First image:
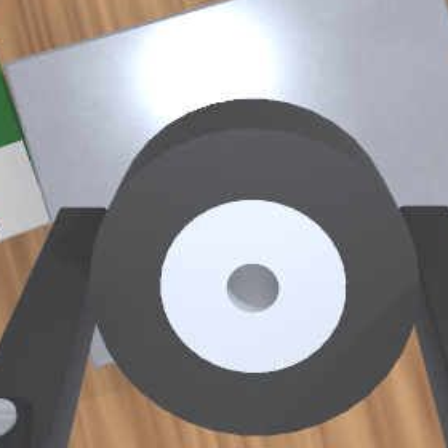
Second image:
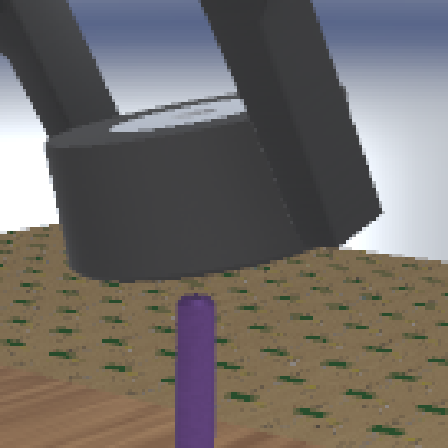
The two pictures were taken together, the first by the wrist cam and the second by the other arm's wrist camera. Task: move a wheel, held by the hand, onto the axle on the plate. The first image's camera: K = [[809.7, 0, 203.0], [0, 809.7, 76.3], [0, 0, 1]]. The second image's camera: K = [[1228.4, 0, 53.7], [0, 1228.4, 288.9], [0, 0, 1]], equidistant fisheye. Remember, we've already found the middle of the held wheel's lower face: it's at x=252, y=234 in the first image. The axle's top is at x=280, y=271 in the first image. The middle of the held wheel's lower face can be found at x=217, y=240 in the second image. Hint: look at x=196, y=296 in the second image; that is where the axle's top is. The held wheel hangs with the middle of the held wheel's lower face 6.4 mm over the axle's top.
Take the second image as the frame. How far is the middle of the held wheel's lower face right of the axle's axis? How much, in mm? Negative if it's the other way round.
3
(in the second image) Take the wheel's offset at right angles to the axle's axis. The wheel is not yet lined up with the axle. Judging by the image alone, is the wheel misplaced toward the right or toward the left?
Toward the right
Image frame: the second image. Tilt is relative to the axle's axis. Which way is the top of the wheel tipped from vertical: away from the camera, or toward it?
toward
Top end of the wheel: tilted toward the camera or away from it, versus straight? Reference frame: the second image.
Toward
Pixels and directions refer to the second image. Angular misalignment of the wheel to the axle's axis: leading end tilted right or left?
Right
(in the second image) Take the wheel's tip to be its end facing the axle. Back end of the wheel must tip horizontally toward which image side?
Right
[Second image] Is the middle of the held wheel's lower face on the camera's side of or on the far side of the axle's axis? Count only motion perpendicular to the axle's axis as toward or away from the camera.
Far side
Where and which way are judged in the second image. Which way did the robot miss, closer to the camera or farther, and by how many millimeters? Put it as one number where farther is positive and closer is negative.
+8 mm
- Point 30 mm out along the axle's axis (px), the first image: x=306, y=334
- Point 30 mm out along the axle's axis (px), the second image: x=195, y=75
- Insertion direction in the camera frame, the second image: [0.02, 0.98, 0.19]
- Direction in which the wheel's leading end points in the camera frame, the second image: [0.20, 0.96, 0.21]
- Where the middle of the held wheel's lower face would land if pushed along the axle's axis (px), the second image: x=217, y=284
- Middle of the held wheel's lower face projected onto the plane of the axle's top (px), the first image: x=249, y=226
